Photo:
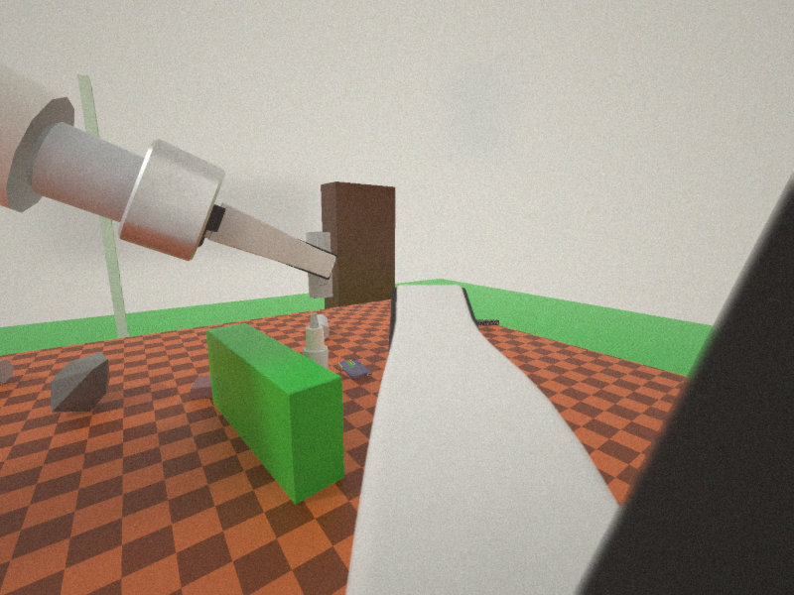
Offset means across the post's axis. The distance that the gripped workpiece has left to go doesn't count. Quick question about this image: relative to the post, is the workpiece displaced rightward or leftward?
It's displaced rightward.

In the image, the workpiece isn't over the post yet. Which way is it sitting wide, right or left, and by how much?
Right, 6 mm

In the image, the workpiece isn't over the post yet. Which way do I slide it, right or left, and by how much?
Left, 6 mm

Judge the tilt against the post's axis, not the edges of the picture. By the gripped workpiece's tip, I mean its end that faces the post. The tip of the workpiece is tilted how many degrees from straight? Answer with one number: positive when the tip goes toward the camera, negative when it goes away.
+7°

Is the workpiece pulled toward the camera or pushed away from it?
pushed

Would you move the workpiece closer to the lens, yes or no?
Yes
